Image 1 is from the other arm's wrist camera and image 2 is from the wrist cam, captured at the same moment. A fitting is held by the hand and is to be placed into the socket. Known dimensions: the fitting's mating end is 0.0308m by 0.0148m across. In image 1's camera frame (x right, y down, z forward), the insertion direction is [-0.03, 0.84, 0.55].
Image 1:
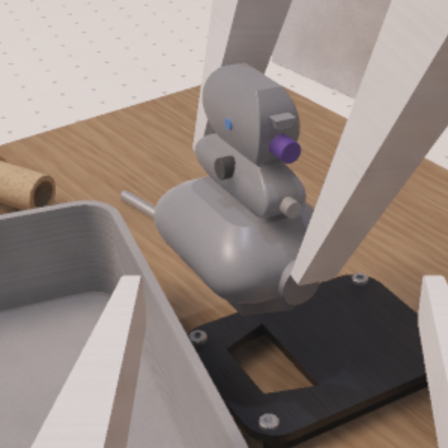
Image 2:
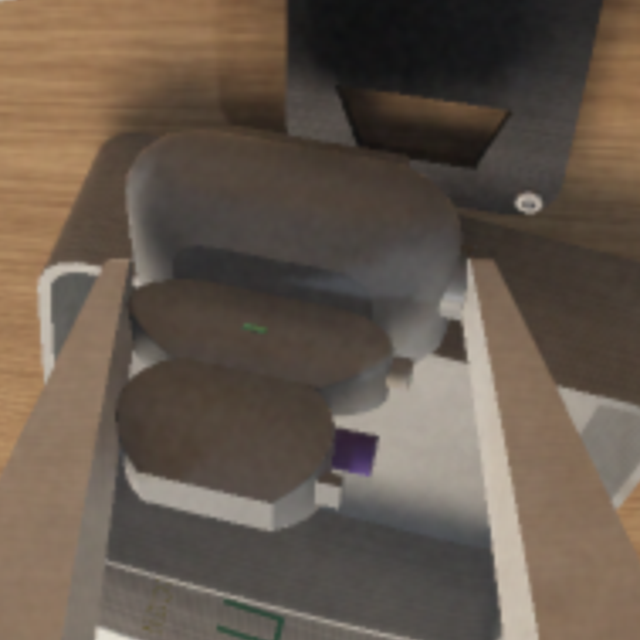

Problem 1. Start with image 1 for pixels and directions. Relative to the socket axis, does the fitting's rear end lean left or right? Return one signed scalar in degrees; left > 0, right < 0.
-1
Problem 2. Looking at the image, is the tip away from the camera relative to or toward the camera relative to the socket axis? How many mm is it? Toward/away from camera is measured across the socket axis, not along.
away, 13.6 mm
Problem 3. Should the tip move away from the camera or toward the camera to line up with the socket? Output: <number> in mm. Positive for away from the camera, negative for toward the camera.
-13.6
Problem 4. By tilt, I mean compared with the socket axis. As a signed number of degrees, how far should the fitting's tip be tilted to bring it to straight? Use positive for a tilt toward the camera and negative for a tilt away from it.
-3°
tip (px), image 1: [245, 291]
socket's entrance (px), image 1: [267, 361]
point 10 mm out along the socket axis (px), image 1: [268, 334]
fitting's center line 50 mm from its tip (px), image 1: [249, 133]
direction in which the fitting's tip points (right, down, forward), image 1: [-0.04, 0.86, 0.51]
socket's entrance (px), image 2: [420, 130]
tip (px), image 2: [319, 171]
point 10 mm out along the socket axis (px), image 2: [412, 169]
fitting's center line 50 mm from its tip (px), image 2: [237, 409]
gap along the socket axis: 14.9 mm
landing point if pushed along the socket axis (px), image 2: [336, 112]
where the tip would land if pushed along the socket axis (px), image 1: [244, 331]
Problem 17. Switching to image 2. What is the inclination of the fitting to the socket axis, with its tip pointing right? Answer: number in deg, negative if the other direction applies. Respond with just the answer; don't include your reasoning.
2
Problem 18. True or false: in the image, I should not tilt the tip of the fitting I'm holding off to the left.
False
